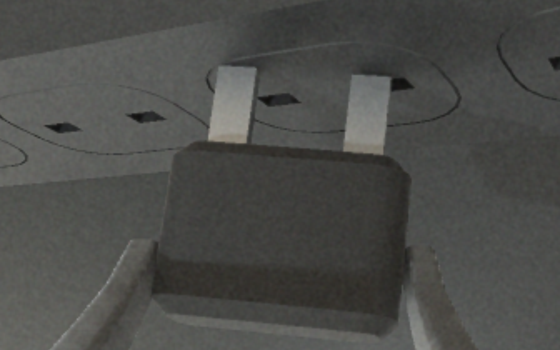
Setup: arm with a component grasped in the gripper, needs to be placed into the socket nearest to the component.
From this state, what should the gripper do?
Twist the component 23° anticlockwise, as seen from its tail end. Move the component 5 mm to the right and 8 mm further from the camera. Then push it straight in.

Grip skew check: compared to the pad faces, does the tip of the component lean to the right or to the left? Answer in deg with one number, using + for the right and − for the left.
5

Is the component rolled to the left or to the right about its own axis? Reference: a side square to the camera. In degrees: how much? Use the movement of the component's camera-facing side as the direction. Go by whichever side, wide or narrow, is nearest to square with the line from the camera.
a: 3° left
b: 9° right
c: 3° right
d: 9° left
d

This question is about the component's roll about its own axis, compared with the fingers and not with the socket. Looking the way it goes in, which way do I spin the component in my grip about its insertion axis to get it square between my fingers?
Clockwise

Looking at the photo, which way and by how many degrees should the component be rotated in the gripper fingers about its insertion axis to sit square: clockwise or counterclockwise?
clockwise, 5°
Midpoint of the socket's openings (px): (332, 93)
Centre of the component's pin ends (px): (305, 73)
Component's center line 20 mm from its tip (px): (291, 189)

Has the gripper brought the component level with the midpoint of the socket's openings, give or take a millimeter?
Yes
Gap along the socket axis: 0 mm
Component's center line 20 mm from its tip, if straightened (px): (293, 189)
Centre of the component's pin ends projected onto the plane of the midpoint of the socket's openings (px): (305, 70)
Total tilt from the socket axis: 1°
